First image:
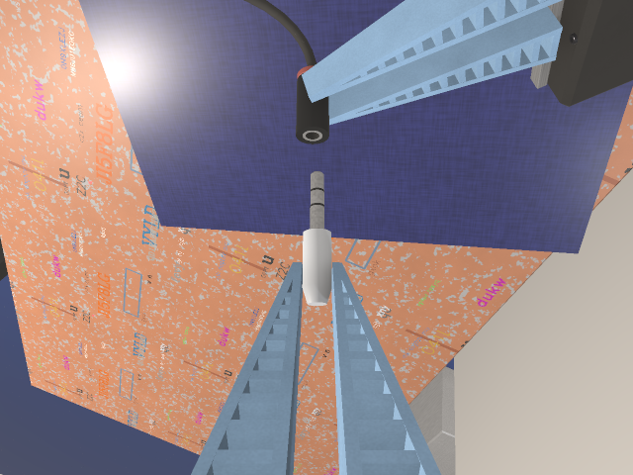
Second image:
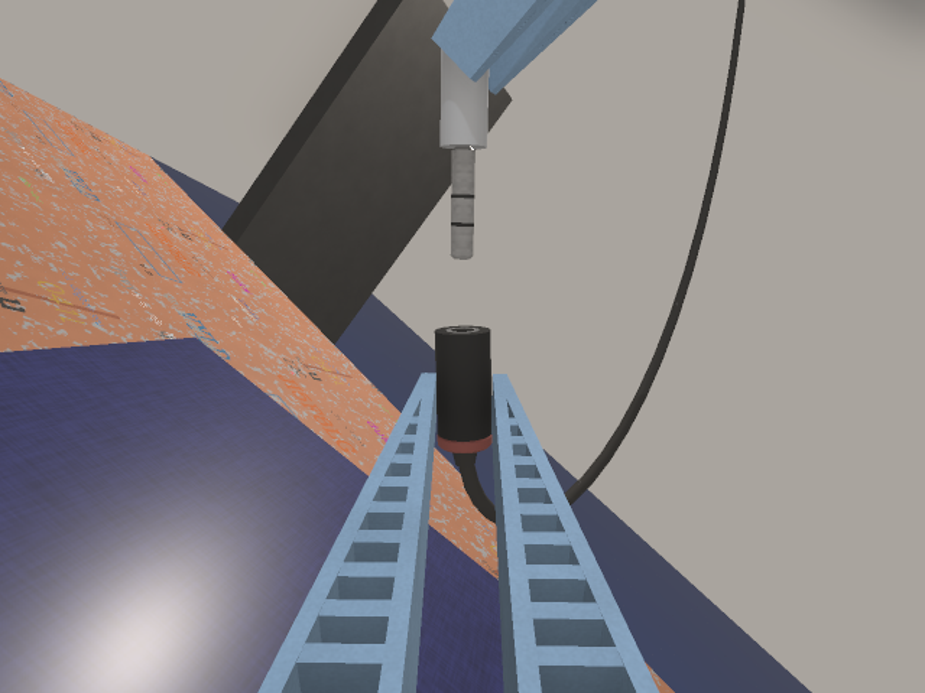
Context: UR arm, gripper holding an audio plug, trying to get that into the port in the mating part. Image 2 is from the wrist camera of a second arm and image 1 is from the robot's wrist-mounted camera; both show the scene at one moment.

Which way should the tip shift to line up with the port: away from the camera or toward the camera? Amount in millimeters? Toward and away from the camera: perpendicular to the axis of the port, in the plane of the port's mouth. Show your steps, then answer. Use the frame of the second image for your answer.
The second image: tip at x=461, y=259, port at x=462, y=330
The first image: tip at x=317, y=173, port at x=312, y=135
Let g be the gap along the axis, d the offset away from the second image's camera, and s the offset to the right in the second image
s ≈ 0.1 mm
In the second image it looks 19.9 mm out along the axis: 0.99 g + 0.16 d = 19.9
In the first image it looks 2.4 mm across the axis (right is positive): -0.93 d - 0.37 s = 2.4
Solving: g = 20.5 mm, d = -2.6 mm
Answer: Away, 2.6 mm
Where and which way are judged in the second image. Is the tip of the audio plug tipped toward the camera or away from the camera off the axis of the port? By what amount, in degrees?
Away, 1 degree
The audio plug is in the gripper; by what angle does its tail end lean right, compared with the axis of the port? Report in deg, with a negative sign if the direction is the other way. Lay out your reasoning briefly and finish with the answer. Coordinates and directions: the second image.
Tip at x=461, y=259
30 mm back along its center line: x=463, y=147
If it were straight, that would be at x=459, y=147
The difference has a component of 3.9 px right
At about 3.7 px/mm, that's 3.9 / 3.7 = 1.1 mm
Its tail end leans asin(1.1 / 30) = 2° that way, so its tip points left
Answer: 2
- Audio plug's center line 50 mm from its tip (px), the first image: x=317, y=277
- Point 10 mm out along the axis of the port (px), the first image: x=312, y=154
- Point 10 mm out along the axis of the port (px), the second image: x=462, y=295
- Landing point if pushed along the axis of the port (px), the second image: x=463, y=331
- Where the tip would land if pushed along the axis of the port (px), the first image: x=317, y=134
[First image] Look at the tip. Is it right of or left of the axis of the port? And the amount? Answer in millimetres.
Right, 2.4 mm
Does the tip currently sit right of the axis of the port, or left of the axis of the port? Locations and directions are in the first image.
Right
